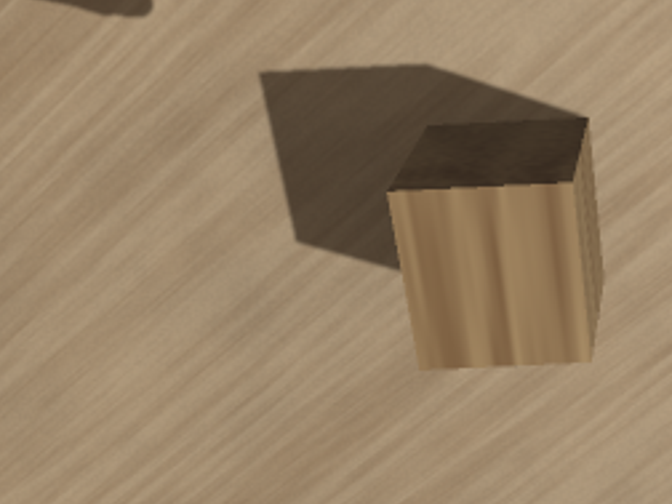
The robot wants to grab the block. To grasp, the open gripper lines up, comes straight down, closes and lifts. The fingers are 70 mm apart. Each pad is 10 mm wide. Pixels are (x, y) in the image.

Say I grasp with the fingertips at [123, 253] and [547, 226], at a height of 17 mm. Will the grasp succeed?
No
